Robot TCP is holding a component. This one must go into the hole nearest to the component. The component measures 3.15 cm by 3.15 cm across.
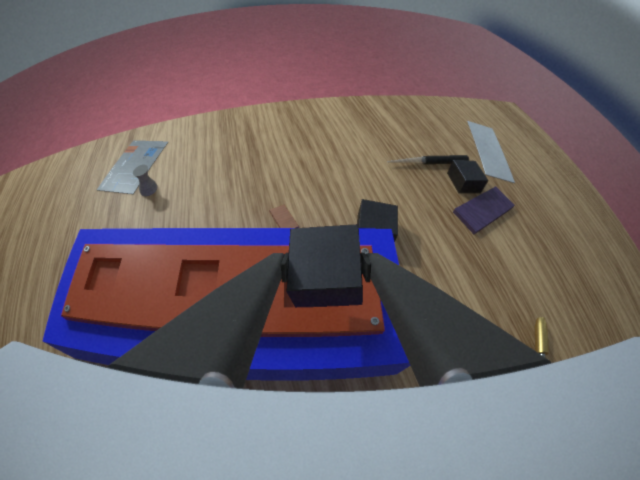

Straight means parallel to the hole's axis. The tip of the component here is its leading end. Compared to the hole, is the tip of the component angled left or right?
Right.

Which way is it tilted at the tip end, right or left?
right

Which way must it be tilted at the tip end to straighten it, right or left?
left

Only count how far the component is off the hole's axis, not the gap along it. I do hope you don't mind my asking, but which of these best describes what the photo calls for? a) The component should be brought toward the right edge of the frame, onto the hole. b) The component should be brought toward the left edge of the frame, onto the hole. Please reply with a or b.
b

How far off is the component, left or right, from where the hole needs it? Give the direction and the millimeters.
7.2 mm right

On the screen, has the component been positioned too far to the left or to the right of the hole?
It has been positioned too far to the right.

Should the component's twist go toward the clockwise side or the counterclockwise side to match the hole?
counterclockwise

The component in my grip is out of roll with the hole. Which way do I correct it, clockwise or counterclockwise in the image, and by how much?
Counterclockwise, by 3.1°.

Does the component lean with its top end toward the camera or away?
toward

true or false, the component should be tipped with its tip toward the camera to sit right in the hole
true

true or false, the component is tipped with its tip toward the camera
false

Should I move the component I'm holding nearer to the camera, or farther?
I should move it farther.

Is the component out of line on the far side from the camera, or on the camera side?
On the camera side, 12.3 mm.
